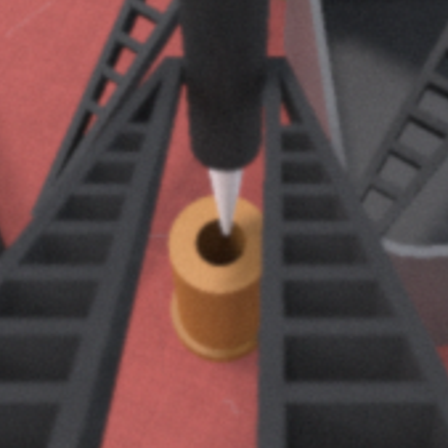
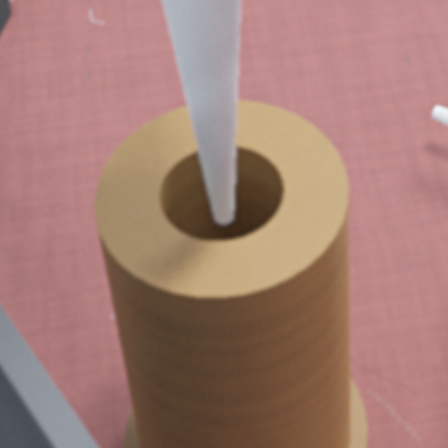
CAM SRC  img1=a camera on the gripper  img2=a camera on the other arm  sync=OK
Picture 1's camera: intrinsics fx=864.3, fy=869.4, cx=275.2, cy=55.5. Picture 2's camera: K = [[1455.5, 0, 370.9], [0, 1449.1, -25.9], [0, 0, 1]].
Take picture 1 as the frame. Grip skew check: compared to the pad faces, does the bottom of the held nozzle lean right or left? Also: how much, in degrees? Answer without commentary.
2° left
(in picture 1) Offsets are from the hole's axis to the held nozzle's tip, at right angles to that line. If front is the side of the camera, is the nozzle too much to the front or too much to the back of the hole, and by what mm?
Too much to the back, 3 mm.
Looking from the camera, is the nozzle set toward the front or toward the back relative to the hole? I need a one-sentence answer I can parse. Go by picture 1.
It is set toward the back.
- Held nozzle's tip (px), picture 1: (226, 230)
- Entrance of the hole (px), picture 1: (220, 242)
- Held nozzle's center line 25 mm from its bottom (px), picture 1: (226, 185)
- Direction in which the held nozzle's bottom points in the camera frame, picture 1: [-0.04, 0.57, 0.82]
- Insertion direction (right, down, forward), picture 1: [-0.04, 0.57, 0.82]
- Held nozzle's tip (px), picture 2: (223, 216)
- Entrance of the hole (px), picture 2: (222, 192)
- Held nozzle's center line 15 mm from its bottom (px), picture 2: (213, 114)
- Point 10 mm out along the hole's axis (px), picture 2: (215, 125)
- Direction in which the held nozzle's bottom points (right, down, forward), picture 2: [0.00, 0.74, 0.67]
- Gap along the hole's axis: 0 mm
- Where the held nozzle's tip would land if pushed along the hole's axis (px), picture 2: (223, 217)
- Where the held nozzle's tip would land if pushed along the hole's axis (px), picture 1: (226, 231)
